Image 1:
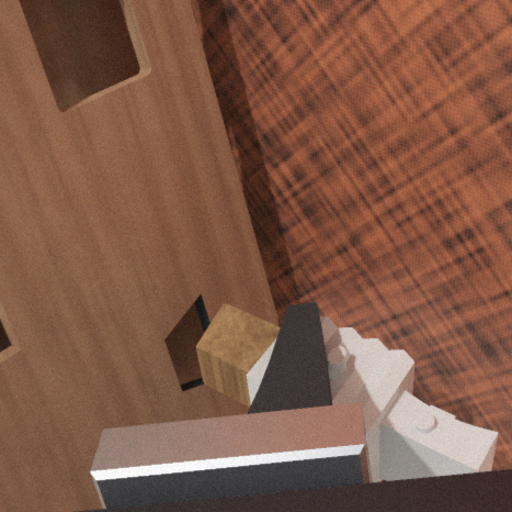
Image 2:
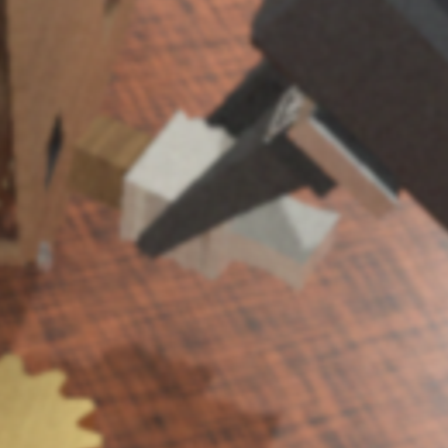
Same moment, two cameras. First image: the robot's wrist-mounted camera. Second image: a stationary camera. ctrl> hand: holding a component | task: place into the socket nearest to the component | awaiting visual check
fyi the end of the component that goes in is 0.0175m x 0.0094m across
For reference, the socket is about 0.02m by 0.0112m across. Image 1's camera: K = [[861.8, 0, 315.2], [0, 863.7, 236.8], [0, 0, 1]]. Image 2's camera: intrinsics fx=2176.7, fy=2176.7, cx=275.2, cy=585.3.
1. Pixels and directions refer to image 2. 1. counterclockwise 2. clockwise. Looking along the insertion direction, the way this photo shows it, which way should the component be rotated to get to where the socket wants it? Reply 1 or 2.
2
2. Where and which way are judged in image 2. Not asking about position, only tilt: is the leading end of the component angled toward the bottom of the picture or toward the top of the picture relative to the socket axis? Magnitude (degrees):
17° up
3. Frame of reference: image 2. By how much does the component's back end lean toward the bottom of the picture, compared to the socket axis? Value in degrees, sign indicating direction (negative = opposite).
17
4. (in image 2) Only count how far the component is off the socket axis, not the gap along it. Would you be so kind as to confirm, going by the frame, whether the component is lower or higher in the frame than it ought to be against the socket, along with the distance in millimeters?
Higher, 1 mm
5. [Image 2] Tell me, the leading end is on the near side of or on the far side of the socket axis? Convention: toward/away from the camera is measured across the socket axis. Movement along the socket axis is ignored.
Far side
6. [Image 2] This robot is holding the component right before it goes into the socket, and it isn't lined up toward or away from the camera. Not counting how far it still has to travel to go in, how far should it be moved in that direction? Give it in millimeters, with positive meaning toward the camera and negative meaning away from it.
+2 mm
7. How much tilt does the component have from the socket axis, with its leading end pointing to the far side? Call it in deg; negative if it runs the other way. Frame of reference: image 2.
10
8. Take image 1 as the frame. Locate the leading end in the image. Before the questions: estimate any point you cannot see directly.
(213, 348)
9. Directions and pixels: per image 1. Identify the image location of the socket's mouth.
(194, 350)
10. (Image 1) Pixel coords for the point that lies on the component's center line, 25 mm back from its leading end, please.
(324, 402)
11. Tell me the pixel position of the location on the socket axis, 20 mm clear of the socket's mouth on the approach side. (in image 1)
(265, 374)
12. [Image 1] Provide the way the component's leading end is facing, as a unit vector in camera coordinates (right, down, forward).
[-0.85, -0.34, 0.41]
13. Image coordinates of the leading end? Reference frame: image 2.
(86, 145)
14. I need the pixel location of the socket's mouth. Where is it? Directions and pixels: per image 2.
(54, 147)
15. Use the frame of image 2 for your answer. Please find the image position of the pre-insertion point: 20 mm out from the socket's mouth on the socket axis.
(147, 158)
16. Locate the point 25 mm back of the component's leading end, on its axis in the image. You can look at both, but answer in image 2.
(189, 193)
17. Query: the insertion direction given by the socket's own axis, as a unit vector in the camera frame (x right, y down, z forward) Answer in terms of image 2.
[-0.99, -0.14, 0.06]
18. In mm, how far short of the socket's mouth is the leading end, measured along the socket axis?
7 mm
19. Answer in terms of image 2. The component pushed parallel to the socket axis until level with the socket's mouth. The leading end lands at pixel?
(56, 141)
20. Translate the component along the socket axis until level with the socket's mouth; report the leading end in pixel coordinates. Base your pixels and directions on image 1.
(191, 341)
